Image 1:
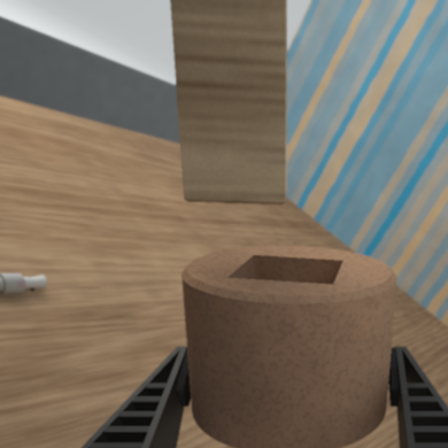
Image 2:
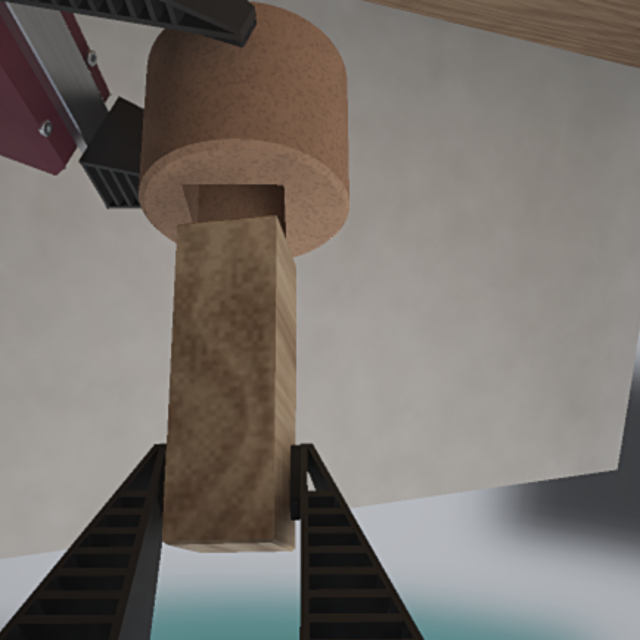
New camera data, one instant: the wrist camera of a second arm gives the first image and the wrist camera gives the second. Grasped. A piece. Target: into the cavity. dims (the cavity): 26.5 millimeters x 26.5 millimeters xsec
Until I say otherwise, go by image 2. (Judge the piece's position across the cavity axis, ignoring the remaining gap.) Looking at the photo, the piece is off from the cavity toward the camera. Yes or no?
Yes

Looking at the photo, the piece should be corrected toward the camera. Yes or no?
No

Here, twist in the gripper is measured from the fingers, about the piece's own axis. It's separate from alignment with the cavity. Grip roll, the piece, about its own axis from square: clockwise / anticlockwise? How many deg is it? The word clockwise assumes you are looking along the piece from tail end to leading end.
anticlockwise, 10°

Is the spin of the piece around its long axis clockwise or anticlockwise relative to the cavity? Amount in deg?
anticlockwise, 10°

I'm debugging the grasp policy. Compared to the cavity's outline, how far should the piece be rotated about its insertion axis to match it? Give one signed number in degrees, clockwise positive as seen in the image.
10°

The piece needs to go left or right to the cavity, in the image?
Left
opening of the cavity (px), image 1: (289,268)
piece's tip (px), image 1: (240,197)
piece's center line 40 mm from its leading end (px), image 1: (234,22)
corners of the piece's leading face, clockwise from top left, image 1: (187,201), (203,191), (284,194), (282,204)
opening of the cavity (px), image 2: (237,213)
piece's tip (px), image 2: (240,244)
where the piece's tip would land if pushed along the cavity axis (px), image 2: (241,183)
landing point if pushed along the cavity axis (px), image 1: (242,263)
